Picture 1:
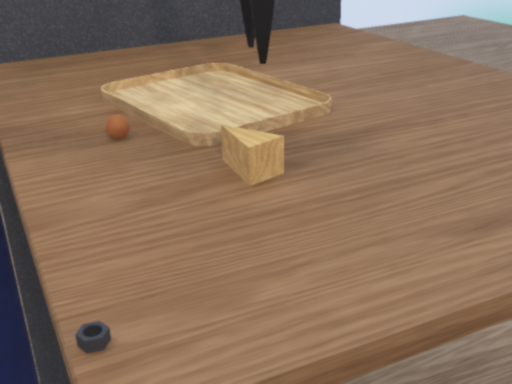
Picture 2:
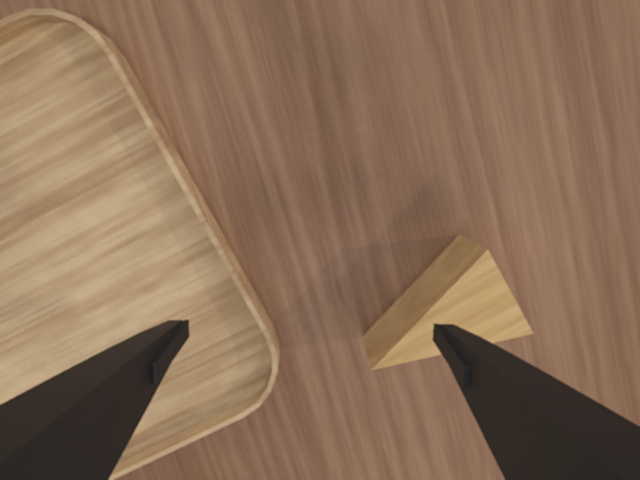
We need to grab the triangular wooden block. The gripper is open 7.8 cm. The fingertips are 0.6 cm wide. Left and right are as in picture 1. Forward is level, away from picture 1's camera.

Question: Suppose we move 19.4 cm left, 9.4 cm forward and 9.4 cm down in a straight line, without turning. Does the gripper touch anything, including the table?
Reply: Yes
